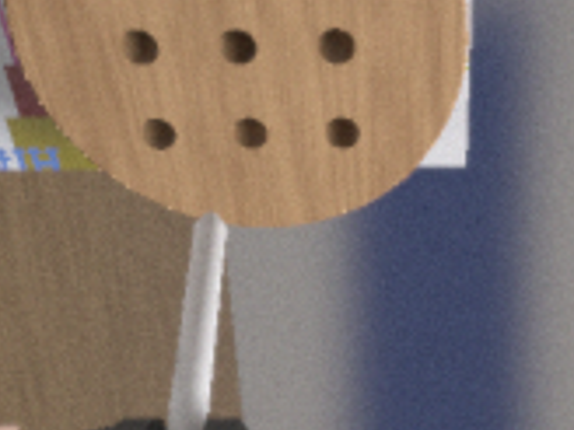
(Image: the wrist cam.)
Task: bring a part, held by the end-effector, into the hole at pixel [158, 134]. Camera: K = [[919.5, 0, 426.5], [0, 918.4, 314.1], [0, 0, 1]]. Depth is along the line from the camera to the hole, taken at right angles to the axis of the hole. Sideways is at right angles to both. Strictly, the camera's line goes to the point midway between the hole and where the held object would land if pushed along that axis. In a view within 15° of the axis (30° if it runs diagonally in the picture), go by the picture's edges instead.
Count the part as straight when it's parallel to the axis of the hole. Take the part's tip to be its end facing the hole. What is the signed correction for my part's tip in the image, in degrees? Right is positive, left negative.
6°
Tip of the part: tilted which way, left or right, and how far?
6° to the left
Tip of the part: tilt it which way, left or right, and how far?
6° to the right
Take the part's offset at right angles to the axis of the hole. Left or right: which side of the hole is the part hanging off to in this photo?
right
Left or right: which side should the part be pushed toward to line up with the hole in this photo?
left
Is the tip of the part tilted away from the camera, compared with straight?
No
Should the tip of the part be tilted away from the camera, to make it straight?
Yes
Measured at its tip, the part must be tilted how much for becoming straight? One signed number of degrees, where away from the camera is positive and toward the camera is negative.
+2°
